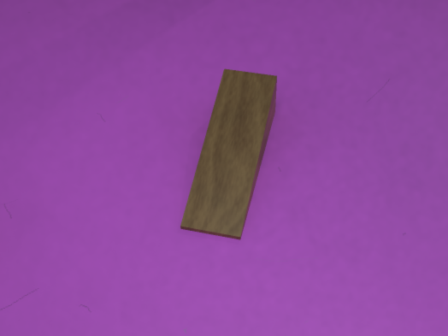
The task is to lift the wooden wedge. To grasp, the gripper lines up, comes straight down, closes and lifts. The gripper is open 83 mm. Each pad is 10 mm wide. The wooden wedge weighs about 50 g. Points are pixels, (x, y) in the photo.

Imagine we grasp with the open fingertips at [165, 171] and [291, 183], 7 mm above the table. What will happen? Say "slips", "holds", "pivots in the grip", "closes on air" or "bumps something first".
holds
